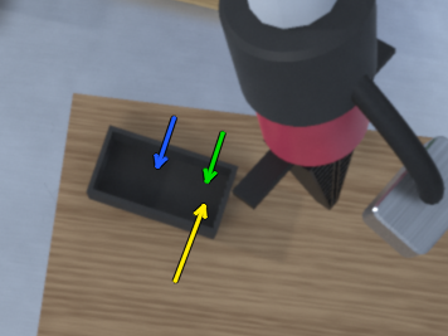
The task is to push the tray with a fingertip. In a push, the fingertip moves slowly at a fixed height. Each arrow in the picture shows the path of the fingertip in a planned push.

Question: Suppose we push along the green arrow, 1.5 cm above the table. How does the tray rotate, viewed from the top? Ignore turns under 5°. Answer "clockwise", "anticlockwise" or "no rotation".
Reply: clockwise
